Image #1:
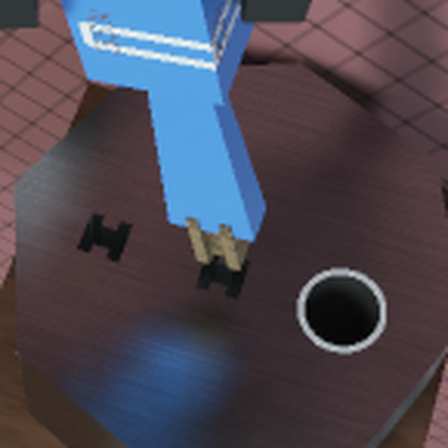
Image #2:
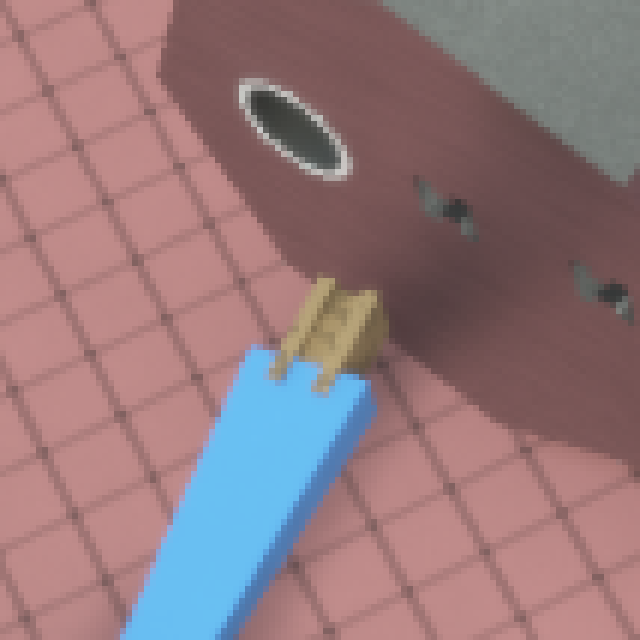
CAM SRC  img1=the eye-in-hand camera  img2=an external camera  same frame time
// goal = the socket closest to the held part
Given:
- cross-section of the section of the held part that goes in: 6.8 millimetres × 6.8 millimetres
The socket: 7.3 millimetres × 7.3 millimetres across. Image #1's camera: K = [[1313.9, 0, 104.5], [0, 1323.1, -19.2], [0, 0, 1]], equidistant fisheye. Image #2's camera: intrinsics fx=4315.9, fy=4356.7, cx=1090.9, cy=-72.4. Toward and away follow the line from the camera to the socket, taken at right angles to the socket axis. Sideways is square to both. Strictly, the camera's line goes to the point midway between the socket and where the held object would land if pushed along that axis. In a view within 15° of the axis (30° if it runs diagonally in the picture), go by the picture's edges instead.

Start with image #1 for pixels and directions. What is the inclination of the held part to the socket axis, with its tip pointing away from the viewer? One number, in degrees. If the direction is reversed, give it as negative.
-3

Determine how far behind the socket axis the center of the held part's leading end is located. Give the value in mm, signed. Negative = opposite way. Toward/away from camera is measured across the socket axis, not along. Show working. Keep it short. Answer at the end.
Image #1: tip at (225, 247), socket at (222, 274)
Image #2: tip at (355, 301), socket at (446, 209)
Let g be the gap along the axis, d the offset away from image #1's camera, and s the offset to the right in image #1
s ≈ -0.3 mm
In image #1 it looks 4.1 mm out along the axis: 0.41 g + 0.91 d = 4.1
In image #2 it looks 13.0 mm out along the axis: 0.93 g + 0.3 d + 0.23 s = 13.0
Solving: g = 14.7 mm, d = -2.1 mm
Answer: -2.1

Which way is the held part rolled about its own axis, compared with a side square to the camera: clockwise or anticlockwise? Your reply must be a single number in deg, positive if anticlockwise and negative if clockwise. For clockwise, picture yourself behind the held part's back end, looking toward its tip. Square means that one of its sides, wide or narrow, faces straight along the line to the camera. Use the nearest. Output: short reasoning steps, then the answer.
Across its tip, its midline runs from (204, 243) to (246, 252)
Square to the camera, that would run from (204, 253) to (247, 242)
So it's rolled about 30° clockwise
Answer: -30

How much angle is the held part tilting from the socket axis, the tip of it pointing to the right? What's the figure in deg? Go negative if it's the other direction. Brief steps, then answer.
Tip at (225, 247)
50 mm back along its center line: (175, 46)
If it were straight, that would be at (254, 70)
The difference has a component of 83.0 px to the left
At about 8.25 px/mm, that's 83.0 / 8.25 = 10.1 mm
Its back end leans asin(10.1 / 50) = 12° that way, so its tip points to the right
Answer: 12
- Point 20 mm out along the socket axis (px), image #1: (232, 220)
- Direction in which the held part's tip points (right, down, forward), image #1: [0.20, 0.65, 0.74]
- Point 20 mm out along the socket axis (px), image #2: (329, 350)
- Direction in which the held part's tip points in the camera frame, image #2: [0.34, -0.76, 0.55]
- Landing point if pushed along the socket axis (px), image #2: (442, 197)
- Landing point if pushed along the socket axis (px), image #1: (219, 286)
